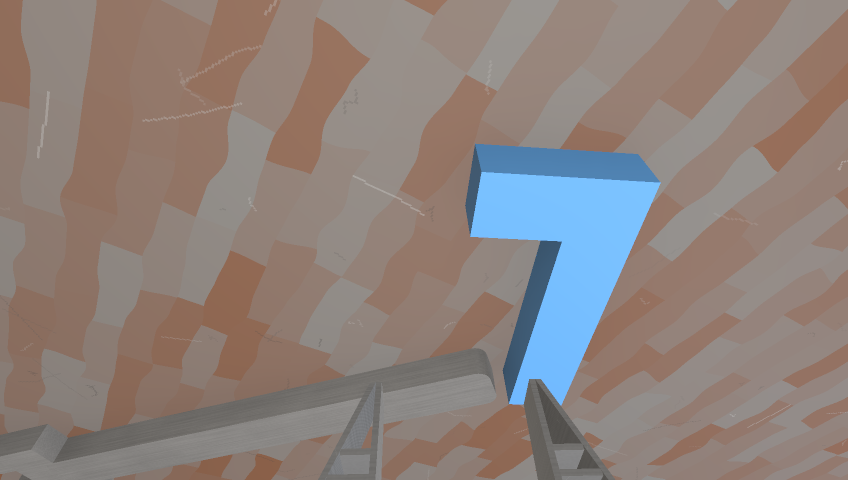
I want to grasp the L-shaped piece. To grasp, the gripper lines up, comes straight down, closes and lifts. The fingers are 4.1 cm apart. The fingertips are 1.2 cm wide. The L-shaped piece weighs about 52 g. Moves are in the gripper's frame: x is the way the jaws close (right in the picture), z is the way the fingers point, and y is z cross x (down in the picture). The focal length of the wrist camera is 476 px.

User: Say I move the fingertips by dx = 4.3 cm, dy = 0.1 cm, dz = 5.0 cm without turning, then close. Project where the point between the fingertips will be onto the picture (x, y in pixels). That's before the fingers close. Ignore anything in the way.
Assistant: [561, 275]

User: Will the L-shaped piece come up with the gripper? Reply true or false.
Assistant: true

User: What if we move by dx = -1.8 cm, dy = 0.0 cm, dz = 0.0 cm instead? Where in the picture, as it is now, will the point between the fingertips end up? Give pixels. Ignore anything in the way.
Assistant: [391, 394]

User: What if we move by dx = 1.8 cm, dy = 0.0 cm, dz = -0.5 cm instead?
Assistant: [519, 406]

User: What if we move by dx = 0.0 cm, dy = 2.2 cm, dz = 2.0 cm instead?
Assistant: [447, 380]

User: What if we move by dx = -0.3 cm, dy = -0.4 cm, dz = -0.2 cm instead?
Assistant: [443, 392]

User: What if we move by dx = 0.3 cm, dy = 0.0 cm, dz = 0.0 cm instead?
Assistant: [464, 393]

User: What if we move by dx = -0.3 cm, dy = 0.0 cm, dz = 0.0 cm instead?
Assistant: [443, 393]

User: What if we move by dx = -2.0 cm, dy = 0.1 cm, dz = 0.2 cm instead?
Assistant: [383, 391]

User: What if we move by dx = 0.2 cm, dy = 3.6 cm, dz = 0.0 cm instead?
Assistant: [456, 456]
